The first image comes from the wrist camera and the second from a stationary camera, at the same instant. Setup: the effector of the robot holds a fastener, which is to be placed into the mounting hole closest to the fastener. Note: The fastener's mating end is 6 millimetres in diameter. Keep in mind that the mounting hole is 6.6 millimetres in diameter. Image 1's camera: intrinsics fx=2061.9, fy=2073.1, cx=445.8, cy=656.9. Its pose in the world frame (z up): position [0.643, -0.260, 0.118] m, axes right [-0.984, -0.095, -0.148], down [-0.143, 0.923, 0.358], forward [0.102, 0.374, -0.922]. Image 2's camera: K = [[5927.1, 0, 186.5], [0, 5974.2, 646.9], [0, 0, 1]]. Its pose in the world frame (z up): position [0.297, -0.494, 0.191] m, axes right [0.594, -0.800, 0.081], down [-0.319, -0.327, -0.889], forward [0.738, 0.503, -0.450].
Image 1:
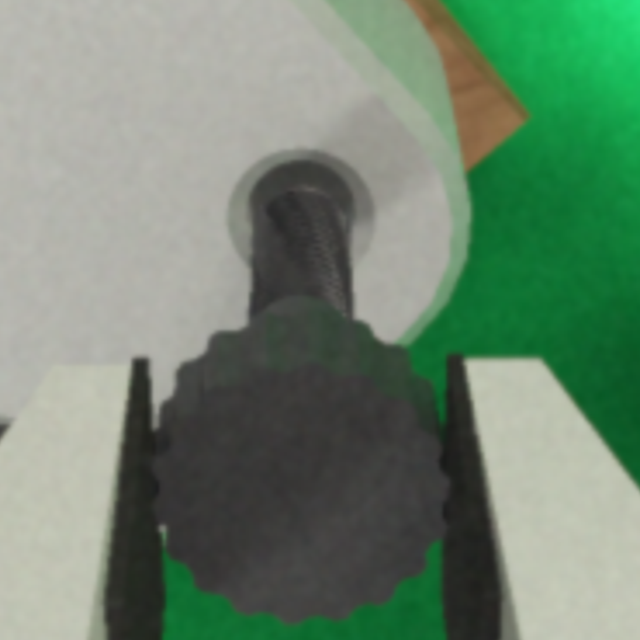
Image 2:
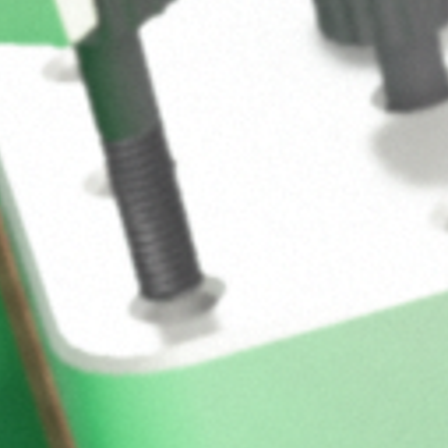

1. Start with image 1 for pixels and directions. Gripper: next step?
It's lined up and straight, so push it straight in.

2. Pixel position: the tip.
[301, 230]

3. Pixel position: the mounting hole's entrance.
[301, 219]

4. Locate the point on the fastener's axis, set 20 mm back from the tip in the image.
[301, 388]

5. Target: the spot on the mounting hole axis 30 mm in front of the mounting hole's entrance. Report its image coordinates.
[305, 471]

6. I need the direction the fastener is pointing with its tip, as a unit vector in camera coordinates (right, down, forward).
[-0.06, -0.58, 0.81]

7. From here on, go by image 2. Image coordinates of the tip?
[172, 286]

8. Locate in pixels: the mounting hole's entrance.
[176, 298]

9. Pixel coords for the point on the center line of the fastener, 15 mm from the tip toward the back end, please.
[129, 124]

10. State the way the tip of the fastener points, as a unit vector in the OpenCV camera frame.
[0.23, 0.85, 0.48]

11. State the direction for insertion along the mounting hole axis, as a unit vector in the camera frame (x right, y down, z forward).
[0.24, 0.84, 0.48]

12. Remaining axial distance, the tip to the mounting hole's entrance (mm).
1.1 mm

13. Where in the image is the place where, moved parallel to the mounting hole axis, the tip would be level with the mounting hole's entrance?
[175, 298]

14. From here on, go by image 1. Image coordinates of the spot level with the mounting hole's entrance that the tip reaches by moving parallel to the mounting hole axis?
[301, 222]
